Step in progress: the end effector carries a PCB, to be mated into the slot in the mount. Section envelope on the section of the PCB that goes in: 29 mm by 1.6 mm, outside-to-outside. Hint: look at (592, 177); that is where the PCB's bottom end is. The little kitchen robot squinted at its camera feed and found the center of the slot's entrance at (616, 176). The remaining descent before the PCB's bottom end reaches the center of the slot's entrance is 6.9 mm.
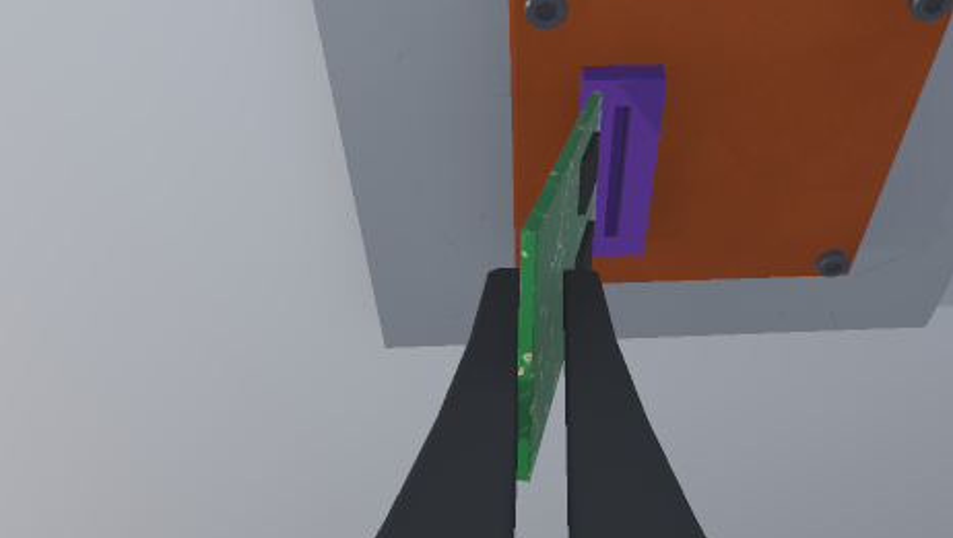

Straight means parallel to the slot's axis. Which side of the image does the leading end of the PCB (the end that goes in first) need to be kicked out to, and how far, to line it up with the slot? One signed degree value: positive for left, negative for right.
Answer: 10°
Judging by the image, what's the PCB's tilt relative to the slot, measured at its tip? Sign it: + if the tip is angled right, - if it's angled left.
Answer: 10°
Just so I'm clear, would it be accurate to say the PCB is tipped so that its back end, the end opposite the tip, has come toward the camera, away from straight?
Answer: Yes
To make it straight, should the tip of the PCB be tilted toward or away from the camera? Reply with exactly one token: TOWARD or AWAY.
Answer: TOWARD
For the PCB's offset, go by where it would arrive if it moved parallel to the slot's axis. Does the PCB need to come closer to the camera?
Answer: No.
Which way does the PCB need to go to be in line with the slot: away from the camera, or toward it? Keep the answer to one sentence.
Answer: It needs to go away from the camera.
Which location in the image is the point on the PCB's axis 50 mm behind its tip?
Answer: (526, 361)
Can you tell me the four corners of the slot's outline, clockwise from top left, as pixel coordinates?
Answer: (614, 106), (631, 106), (618, 236), (603, 236)
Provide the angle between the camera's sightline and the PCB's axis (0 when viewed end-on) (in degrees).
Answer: 23°
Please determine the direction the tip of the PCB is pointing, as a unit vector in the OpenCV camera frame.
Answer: [0.19, -0.32, 0.93]
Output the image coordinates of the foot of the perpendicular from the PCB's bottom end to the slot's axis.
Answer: (621, 203)
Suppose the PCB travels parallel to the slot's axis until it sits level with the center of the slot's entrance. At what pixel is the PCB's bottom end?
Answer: (588, 150)
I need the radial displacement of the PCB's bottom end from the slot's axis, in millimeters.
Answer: 8.0 mm
